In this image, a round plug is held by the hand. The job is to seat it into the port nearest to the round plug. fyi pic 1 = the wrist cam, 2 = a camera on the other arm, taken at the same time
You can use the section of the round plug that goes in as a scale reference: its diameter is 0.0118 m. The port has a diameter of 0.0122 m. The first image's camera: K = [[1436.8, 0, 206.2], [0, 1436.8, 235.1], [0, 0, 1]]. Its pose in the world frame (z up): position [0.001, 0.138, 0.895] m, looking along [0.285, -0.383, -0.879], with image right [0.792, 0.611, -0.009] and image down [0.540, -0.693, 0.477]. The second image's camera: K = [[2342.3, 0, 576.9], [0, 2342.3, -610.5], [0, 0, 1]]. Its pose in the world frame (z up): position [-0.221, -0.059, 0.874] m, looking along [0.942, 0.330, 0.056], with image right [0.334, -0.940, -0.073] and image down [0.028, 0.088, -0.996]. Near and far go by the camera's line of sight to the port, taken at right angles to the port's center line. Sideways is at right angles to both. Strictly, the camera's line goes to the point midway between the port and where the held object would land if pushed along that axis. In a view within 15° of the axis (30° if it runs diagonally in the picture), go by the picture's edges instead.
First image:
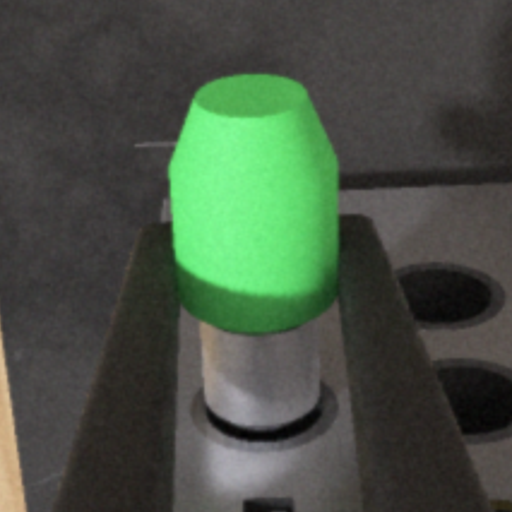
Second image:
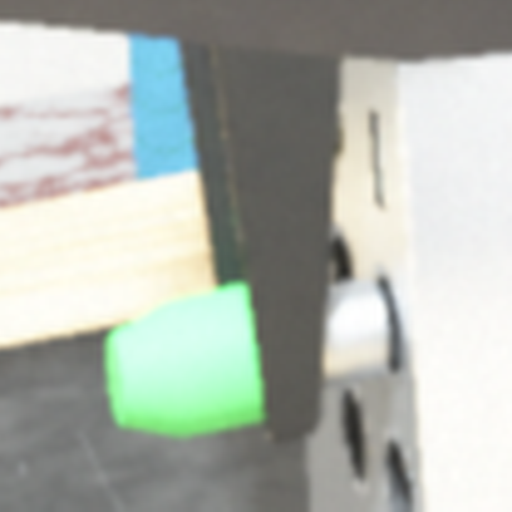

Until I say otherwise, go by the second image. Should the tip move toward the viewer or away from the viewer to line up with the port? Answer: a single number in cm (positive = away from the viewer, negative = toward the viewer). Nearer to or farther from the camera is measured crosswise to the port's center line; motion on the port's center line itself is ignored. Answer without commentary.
0.01
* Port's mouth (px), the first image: (264, 407)
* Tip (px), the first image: (262, 406)
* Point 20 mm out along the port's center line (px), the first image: (256, 237)
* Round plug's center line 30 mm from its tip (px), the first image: (252, 140)
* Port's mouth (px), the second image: (388, 324)
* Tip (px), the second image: (387, 324)
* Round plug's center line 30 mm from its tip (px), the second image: (153, 372)
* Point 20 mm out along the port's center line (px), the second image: (234, 355)
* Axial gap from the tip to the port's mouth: 0.02 cm
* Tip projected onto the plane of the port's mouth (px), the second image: (388, 324)
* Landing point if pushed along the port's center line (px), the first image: (262, 407)
